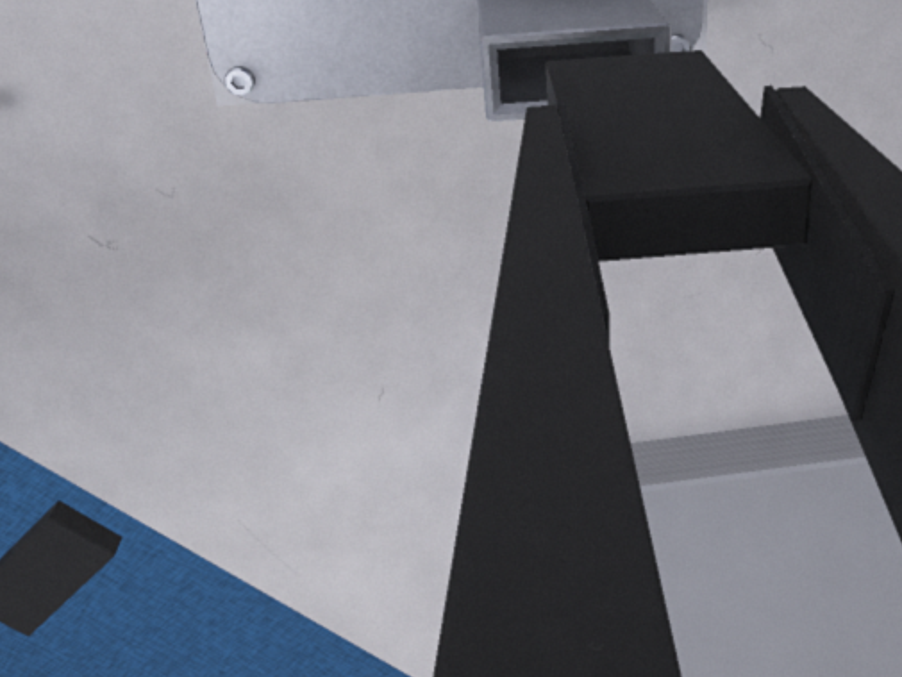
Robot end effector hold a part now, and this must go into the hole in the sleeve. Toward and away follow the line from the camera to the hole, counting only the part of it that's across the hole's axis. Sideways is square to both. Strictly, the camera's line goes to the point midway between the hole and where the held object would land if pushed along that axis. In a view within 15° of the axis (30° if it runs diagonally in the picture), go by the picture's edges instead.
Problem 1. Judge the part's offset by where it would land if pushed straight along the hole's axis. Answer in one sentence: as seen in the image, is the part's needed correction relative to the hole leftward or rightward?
Its needed correction is leftward.
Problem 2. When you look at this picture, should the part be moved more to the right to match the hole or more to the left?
left
